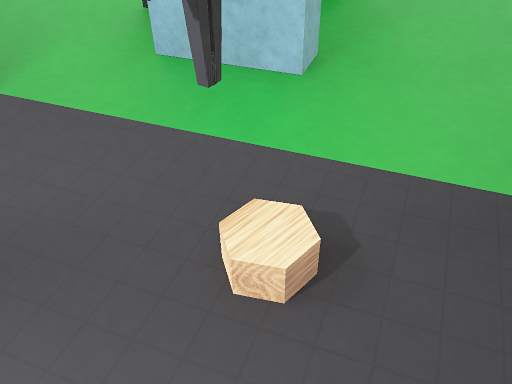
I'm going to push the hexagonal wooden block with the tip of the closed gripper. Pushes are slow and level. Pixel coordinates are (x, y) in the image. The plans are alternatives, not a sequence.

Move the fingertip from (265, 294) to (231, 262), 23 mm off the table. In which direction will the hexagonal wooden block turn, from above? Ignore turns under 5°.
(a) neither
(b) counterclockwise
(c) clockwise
c

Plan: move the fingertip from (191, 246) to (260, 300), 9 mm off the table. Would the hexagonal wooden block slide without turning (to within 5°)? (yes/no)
no

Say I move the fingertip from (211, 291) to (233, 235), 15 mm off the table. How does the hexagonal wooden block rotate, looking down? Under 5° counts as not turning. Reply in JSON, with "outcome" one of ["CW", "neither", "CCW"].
{"outcome": "CW"}
